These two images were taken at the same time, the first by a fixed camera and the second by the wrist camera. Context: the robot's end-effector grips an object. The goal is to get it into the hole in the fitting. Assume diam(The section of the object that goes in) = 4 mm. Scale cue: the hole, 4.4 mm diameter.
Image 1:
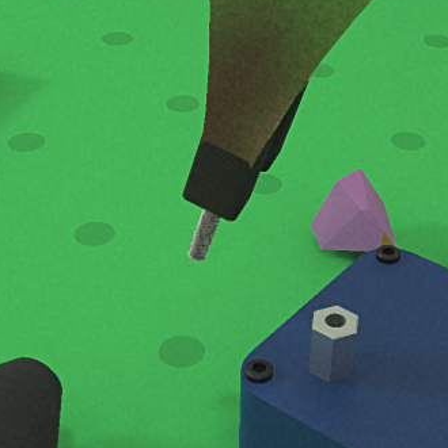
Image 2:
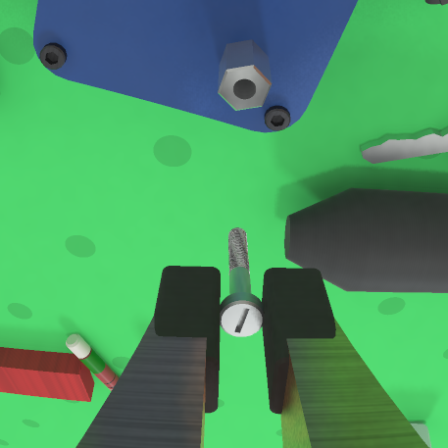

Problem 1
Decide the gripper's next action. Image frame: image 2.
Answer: Swing the object's back end 17° to the far side, pivoting on its tip. Shift the object 1.6 mm right and 30.9 mm to the near side. Then guide it straight in.
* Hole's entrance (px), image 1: (335, 320)
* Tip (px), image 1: (196, 254)
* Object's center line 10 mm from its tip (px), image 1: (209, 221)
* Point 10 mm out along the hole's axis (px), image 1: (338, 283)
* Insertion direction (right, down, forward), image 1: [-0.05, 0.80, 0.59]
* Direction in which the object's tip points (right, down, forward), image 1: [-0.32, 0.69, 0.65]
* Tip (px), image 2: (237, 235)
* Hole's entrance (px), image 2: (244, 89)
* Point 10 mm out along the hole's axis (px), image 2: (245, 115)
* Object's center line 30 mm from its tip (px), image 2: (241, 318)
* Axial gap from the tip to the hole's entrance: 8.0 mm
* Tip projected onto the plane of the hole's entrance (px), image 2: (237, 210)
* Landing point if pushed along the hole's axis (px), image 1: (197, 284)
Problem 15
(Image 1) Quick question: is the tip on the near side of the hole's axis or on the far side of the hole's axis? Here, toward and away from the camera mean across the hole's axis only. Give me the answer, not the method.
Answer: Far side
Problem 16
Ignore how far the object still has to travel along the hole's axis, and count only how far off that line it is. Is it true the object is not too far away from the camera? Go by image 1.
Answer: No
